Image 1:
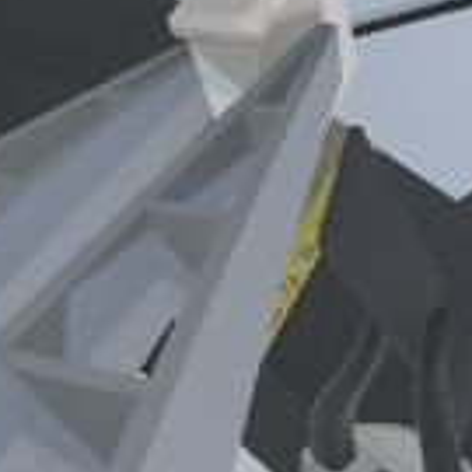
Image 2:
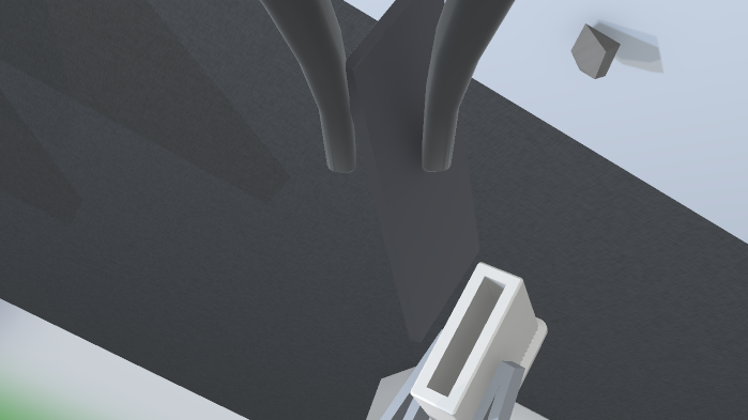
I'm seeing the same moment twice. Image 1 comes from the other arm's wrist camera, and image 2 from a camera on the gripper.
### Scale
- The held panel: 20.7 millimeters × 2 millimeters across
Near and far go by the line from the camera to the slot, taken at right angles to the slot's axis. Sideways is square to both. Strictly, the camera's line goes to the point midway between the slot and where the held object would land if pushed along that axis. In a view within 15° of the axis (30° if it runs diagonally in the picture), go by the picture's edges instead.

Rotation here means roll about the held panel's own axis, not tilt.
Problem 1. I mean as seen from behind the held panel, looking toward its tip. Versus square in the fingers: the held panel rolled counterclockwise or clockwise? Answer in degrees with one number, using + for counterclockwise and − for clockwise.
-31
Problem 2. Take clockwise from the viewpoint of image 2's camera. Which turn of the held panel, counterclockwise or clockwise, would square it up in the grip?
Counterclockwise
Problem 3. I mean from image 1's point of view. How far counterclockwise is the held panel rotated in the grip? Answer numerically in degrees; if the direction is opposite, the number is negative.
31
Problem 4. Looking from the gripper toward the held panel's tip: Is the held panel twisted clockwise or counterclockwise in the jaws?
Clockwise
